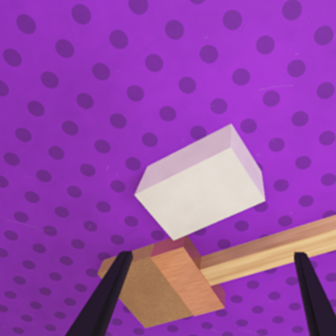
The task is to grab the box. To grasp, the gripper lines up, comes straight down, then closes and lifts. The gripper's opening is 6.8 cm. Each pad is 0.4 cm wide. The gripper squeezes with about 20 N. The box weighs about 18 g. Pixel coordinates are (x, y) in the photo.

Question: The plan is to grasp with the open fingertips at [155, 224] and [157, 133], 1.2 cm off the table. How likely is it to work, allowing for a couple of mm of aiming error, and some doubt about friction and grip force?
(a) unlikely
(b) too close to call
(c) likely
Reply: a
